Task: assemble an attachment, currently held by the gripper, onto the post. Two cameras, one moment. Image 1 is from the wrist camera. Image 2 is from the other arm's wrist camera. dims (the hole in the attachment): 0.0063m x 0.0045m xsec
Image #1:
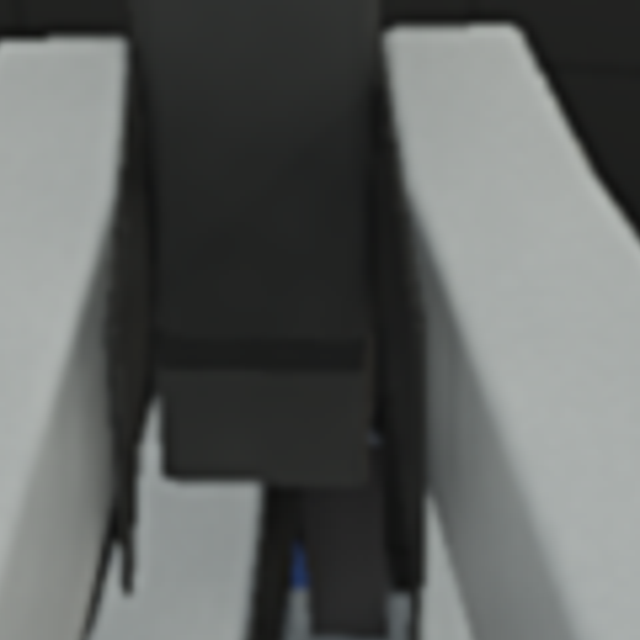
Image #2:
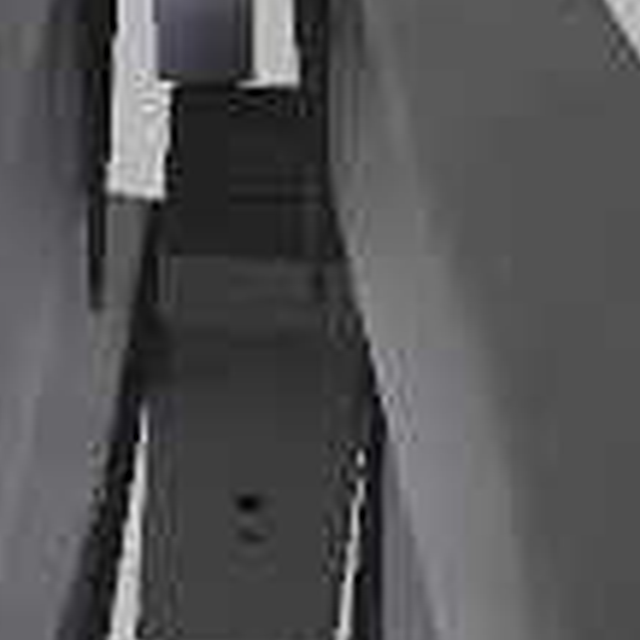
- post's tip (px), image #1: (341, 415)
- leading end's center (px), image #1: (268, 431)
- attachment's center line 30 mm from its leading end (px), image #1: (256, 40)
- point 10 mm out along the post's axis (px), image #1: (335, 297)
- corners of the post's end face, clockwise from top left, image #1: (312, 403), (373, 405), (370, 428), (308, 425)
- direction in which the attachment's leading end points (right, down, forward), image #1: [0.03, 0.92, 0.39]
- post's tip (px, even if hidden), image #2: (205, 58)
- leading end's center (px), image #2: (279, 168)
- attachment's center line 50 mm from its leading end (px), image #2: (248, 500)
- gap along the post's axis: 3.0 mm
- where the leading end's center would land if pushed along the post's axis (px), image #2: (280, 142)
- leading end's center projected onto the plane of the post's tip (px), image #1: (270, 466)
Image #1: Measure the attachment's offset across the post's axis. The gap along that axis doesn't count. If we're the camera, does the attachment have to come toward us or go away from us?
away from us
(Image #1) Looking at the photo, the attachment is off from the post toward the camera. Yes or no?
Yes
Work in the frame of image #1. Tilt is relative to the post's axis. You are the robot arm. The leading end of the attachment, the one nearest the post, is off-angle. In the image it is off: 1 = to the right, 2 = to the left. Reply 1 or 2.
2
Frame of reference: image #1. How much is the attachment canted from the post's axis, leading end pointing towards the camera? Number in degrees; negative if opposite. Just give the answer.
0
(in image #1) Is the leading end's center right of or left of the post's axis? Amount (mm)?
left, 5.1 mm
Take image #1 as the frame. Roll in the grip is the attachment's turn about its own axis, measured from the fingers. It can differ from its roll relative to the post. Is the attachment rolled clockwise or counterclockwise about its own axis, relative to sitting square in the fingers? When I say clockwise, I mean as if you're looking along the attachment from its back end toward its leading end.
clockwise
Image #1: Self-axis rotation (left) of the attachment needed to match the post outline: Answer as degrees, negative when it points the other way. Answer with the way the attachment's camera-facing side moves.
3
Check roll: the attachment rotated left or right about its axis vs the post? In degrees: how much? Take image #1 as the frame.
right, 3°
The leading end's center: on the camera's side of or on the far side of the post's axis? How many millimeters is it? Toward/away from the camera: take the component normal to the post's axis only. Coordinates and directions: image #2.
camera's side, 5.7 mm
